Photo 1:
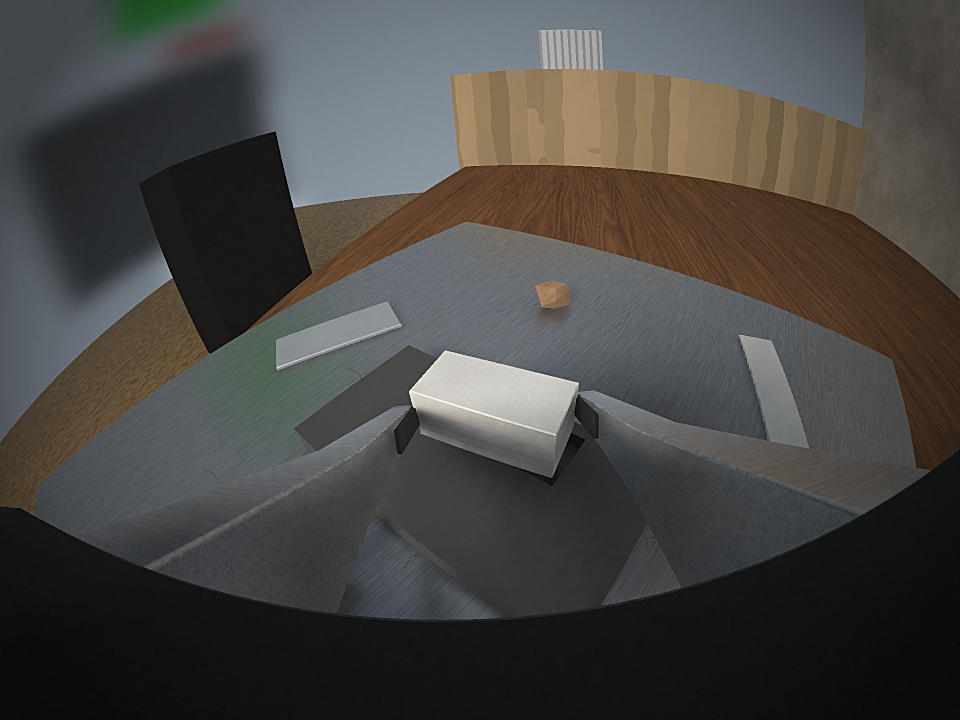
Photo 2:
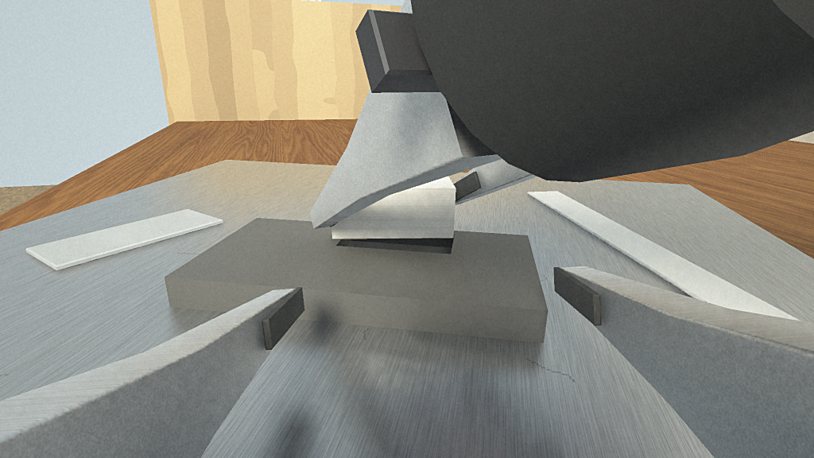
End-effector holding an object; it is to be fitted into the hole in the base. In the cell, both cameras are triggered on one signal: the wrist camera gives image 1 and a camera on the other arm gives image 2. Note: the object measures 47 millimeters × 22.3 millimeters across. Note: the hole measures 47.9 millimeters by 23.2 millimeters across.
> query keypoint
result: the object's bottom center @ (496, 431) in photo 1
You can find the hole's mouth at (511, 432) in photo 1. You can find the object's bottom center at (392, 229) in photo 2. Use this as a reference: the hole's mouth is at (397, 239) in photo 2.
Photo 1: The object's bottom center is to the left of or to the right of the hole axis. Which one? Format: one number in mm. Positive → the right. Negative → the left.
-5
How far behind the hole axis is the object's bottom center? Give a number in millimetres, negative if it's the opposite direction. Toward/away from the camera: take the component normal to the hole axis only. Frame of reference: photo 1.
-6
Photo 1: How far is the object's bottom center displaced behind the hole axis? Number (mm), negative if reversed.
-6
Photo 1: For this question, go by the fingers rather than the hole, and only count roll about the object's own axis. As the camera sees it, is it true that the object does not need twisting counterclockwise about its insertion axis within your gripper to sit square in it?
No
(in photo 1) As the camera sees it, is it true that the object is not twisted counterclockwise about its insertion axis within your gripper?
Yes
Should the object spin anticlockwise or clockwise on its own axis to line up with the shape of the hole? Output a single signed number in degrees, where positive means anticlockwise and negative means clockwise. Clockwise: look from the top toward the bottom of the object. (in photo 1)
-12
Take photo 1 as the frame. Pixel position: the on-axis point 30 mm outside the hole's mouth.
(509, 368)
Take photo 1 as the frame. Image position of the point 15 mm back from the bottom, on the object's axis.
(494, 400)
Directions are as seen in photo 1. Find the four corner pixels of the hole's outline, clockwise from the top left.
(441, 424), (480, 389), (585, 439), (551, 486)
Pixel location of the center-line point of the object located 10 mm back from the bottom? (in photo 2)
(392, 206)
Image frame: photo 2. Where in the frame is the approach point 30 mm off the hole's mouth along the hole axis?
(397, 171)
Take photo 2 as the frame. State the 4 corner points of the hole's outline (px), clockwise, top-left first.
(351, 227), (454, 234), (450, 254), (335, 245)
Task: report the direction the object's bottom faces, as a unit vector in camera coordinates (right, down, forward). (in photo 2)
[-0.01, 0.94, 0.34]
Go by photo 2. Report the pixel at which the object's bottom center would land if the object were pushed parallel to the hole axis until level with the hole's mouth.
(392, 246)
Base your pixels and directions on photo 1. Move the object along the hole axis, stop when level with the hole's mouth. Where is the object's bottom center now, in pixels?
(497, 445)
